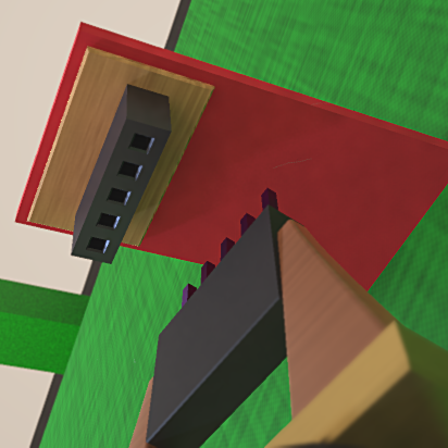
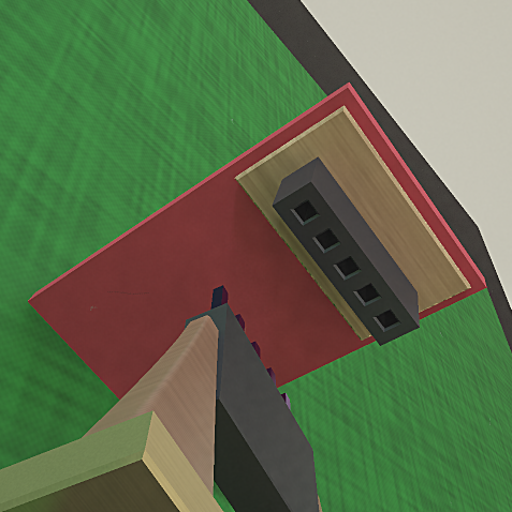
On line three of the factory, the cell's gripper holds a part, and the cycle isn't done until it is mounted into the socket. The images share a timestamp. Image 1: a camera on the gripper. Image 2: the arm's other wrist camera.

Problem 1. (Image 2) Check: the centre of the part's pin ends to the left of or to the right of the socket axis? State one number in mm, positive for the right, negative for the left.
-16.4

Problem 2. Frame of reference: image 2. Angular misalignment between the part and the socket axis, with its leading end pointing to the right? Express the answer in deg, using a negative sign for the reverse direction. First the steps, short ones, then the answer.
Leading end at (253, 346)
30 mm back along its center line: (252, 443)
If it were straight, that would be at (222, 444)
The difference has a component of 28.4 px to the right
At about 5.44 px/mm, that's 28.4 / 5.44 = 5.2 mm
Its back end leans asin(5.2 / 30) = 10° that way, so its leading end points to the left
Answer: -10

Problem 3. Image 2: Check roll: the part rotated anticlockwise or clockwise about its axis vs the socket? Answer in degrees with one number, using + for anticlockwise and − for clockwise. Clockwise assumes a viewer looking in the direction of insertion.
-12

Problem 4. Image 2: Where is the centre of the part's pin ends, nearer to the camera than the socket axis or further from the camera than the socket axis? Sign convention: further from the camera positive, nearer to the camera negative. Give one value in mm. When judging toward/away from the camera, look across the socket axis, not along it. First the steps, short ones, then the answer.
Image 2: leading end at (253, 346), socket at (347, 268)
Image 1: leading end at (227, 243), socket at (118, 196)
Let g be the gap along the axis, d the offset away from image 2's camera, and s the offset to the right in image 2
s ≈ -16.4 mm
In image 2 it looks 20.3 mm out along the axis: 0.5 g + 0.86 d + 0.1 s = 20.3
In image 1 it looks 10.1 mm out along the axis: 0.64 g - 0.35 d - 0.68 s = 10.1
Solving: g = 9.3 mm, d = 20.1 mm
Answer: +20.1

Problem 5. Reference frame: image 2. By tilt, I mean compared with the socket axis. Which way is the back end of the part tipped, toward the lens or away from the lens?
Toward the lens

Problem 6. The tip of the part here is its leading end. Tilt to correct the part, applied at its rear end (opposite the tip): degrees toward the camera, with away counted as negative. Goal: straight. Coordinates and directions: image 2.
-3°
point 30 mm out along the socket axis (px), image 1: (114, 296)
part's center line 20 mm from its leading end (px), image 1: (228, 301)
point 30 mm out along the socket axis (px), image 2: (336, 350)
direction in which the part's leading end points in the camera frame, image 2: [0.00, -0.42, 0.91]
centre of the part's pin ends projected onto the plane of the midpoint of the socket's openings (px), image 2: (260, 323)
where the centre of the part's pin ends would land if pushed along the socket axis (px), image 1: (223, 216)
